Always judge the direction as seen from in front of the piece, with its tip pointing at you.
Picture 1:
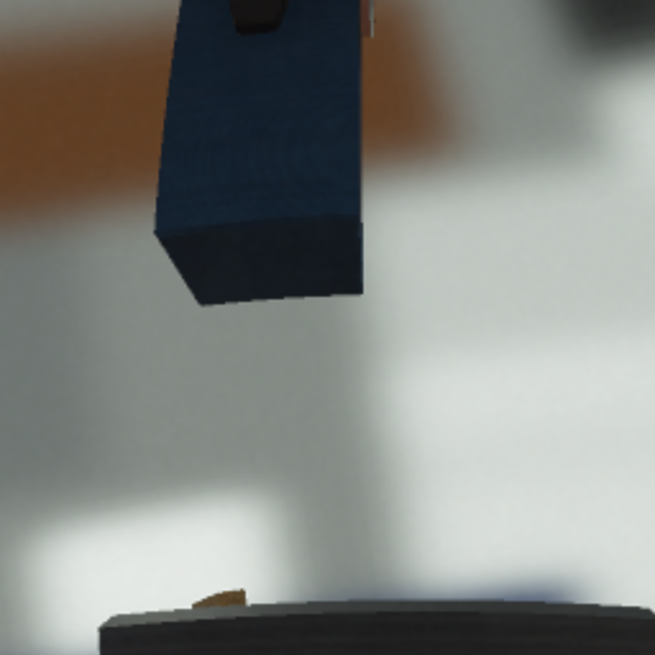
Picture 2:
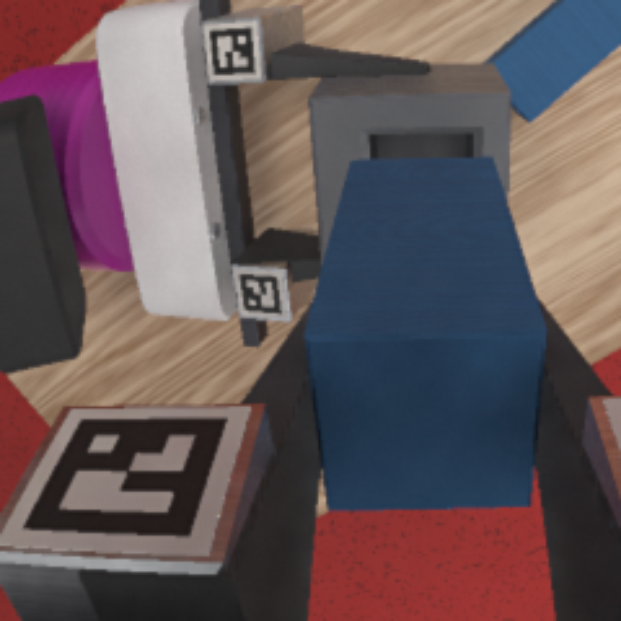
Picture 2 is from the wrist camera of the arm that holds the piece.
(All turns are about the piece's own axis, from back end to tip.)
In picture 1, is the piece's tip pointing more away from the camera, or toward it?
Toward
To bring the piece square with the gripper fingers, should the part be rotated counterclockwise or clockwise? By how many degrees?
0°
